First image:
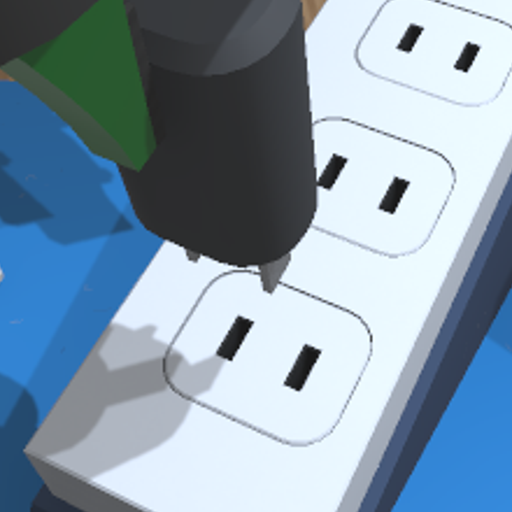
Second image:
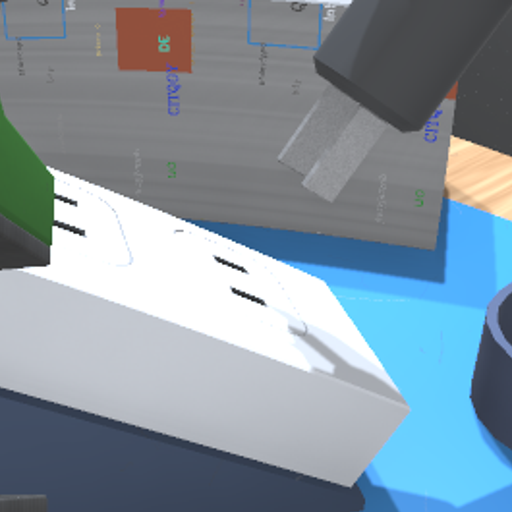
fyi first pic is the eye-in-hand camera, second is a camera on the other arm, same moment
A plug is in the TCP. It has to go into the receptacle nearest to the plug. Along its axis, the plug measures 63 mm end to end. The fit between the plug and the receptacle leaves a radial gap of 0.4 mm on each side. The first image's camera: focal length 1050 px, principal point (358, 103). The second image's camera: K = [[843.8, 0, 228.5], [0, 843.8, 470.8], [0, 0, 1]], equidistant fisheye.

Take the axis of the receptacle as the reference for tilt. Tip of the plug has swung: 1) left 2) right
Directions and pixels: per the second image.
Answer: 1
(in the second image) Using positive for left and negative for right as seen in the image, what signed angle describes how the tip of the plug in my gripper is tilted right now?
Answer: 2°
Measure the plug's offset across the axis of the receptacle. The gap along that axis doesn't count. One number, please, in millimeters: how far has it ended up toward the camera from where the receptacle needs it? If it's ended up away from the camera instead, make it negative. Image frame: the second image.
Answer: +4.4 mm
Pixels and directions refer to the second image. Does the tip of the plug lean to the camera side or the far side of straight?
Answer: It leans to the camera side, by 3°.
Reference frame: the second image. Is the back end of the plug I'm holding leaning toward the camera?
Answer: No.
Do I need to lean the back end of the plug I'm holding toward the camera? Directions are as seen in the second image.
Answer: Yes.
